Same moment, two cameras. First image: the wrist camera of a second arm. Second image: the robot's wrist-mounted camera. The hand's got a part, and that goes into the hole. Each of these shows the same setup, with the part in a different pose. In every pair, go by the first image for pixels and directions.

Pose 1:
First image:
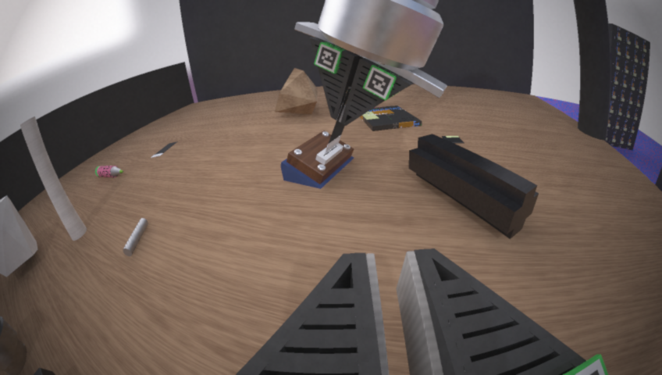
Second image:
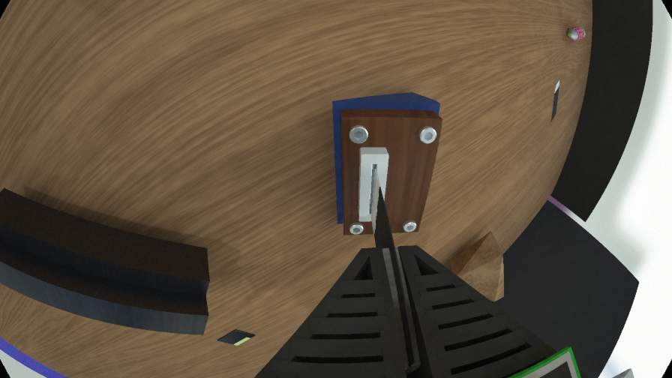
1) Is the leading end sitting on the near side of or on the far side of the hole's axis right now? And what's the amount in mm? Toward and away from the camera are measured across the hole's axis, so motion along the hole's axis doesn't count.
0 mm
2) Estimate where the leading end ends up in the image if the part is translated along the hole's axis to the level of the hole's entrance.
[330, 150]

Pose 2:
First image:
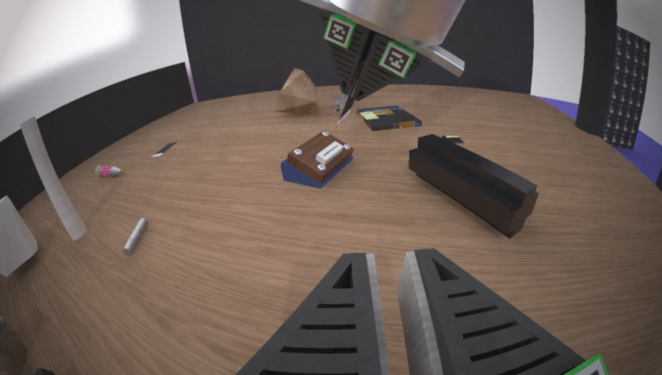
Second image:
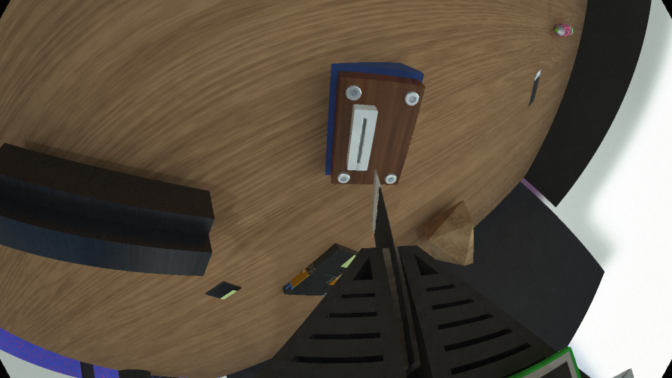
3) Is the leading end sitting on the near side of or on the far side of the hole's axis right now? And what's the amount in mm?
6 mm to the far side
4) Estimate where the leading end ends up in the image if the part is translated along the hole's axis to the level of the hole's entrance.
[332, 146]

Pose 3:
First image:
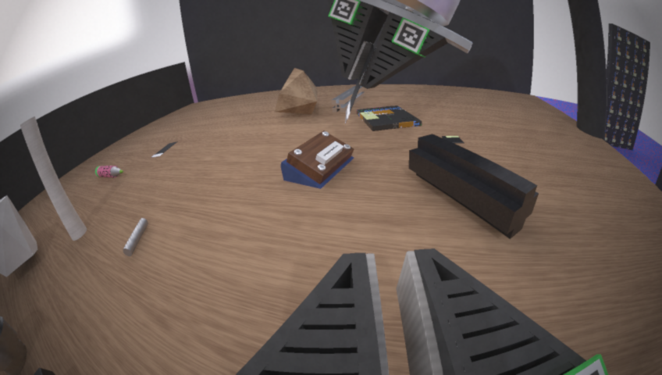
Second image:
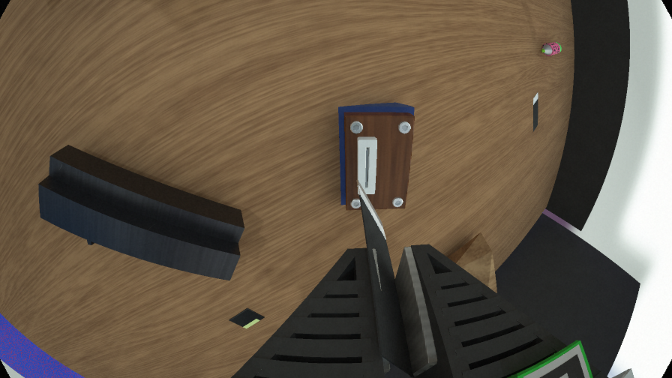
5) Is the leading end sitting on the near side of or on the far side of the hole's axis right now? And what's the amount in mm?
3 mm to the near side
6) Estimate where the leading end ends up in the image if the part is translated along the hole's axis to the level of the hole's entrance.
[332, 153]
